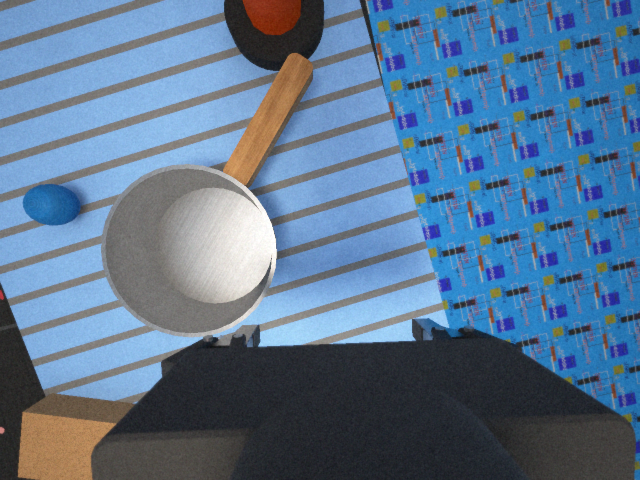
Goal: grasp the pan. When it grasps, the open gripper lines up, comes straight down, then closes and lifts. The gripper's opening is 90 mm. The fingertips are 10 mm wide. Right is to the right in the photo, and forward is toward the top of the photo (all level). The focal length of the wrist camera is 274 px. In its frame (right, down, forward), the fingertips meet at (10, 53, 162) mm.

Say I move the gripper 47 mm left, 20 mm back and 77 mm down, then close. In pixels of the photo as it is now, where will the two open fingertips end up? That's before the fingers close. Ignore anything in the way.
(223, 319) and (326, 315)

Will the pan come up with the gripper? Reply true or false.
false

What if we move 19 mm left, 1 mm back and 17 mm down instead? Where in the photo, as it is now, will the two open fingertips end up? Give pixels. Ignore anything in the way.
(236, 323) and (374, 318)

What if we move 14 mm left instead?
(235, 333) and (388, 327)

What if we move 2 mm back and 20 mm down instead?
(266, 324) and (401, 319)

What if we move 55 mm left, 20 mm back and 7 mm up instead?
(160, 372) and (319, 366)
